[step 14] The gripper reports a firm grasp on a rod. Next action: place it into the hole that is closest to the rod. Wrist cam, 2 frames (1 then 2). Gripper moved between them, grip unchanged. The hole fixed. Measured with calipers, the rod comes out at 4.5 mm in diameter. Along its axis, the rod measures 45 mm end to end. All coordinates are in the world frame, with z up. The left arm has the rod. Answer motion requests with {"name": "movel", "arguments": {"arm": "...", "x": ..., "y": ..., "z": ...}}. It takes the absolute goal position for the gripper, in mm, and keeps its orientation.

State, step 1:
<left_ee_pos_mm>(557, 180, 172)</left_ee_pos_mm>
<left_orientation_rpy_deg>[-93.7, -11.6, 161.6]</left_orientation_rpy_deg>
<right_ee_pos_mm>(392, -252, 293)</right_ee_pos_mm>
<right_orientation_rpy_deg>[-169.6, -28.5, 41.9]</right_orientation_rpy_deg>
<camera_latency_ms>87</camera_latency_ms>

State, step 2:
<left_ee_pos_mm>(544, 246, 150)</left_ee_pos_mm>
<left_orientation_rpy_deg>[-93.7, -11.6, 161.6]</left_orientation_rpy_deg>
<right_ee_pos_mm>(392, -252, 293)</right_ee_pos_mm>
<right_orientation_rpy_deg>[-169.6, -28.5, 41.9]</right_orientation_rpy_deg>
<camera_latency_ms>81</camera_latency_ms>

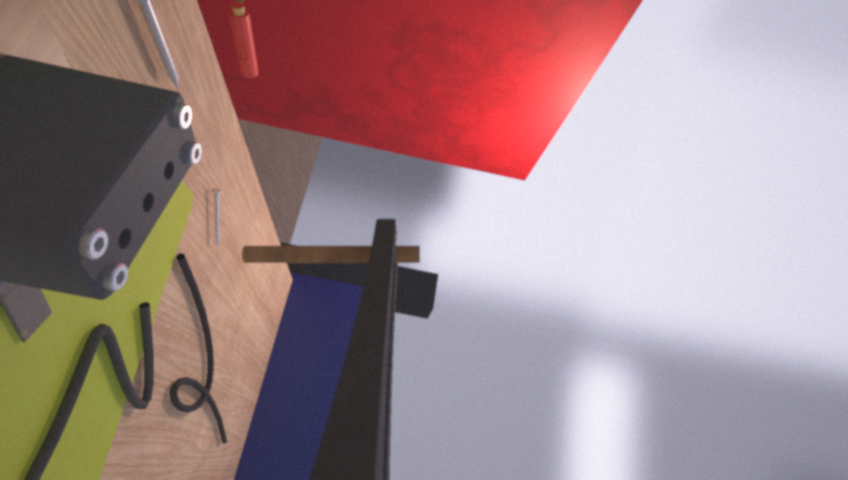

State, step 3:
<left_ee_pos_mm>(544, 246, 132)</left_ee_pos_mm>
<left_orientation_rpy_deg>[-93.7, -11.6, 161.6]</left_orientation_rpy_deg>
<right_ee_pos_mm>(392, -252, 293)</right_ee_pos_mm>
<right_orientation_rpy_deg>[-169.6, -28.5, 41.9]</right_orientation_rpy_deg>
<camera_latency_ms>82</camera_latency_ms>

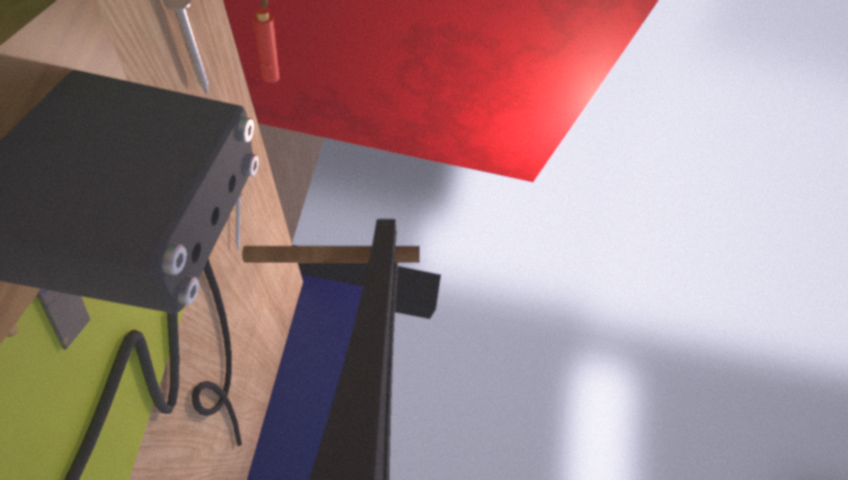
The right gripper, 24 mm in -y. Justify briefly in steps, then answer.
Now at (392, -252, 293)
Move by (0, -24, 0)
x: 392 + 0 = 392
y: -252 - 24 = -276
z: 293 + 0 = 293
Answer: {"name": "movel", "arguments": {"arm": "right", "x": 392, "y": -276, "z": 293}}
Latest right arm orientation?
[-169.6, -28.5, 41.9]
